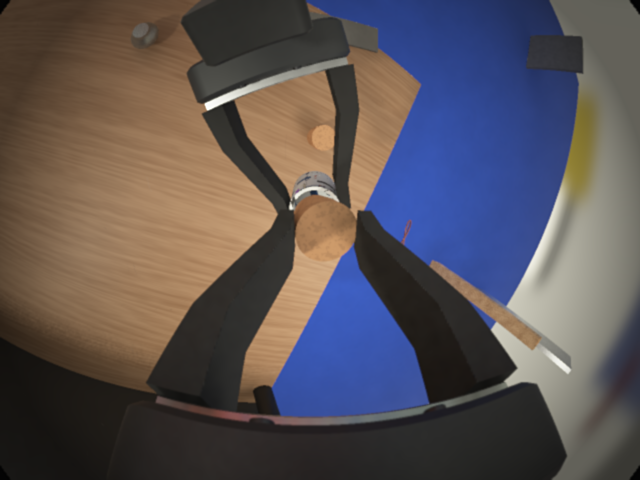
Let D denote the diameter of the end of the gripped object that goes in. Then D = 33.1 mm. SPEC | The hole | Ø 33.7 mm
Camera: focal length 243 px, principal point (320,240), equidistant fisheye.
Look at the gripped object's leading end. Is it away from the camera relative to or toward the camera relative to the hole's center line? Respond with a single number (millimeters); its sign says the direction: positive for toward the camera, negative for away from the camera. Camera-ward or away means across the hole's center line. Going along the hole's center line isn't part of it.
6.7
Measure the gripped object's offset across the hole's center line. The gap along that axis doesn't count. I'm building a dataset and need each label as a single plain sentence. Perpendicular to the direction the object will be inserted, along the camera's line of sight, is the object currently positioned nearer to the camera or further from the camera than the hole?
It is positioned nearer to the camera.
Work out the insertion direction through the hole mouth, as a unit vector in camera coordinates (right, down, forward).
[-0.03, -0.53, 0.85]
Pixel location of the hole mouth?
(314,211)
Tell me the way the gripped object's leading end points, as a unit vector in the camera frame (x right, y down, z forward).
[-0.24, -0.39, 0.89]
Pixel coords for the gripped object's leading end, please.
(315,216)
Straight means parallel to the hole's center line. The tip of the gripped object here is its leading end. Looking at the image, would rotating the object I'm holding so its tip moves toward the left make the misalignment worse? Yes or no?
Yes
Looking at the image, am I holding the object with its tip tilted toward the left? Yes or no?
Yes
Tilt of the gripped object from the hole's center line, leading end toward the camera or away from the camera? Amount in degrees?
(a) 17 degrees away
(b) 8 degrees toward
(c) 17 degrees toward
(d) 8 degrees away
d
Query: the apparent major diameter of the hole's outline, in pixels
45 px
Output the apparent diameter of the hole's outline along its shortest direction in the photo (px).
40 px
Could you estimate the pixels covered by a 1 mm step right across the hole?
1.3
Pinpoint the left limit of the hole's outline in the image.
(292,211)
